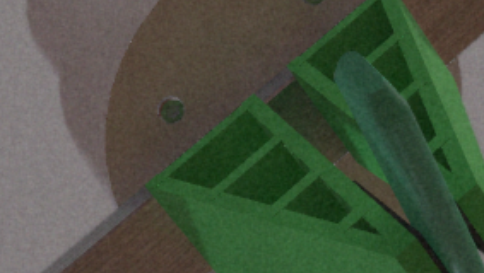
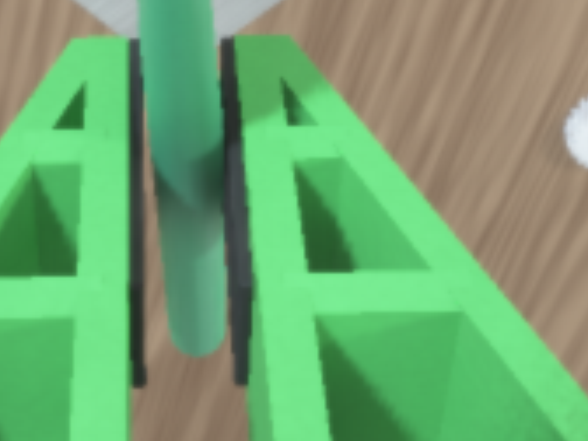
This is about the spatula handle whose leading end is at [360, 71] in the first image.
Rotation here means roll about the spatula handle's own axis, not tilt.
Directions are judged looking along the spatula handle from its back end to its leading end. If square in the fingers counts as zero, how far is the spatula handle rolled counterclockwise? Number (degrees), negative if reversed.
4.3

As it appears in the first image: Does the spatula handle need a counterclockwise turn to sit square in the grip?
yes

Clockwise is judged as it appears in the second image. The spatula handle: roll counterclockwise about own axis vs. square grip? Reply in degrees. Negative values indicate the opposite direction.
4.3

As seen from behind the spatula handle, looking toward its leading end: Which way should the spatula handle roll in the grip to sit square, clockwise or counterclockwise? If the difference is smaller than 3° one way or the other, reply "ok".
clockwise
